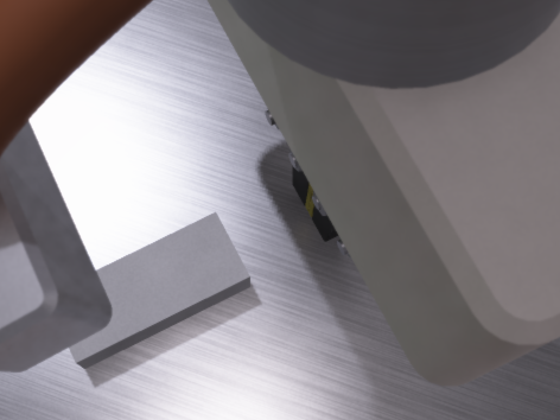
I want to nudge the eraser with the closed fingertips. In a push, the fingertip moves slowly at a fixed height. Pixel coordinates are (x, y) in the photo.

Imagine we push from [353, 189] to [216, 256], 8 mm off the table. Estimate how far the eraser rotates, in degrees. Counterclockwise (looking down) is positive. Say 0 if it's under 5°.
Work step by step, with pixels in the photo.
In the photo, it goes mostly left.
The center of mass is at [149, 291].
The push's line passes through the center of mass.
Pushing left, through the center of mass, slides it with almost no turn.
Answer: 0
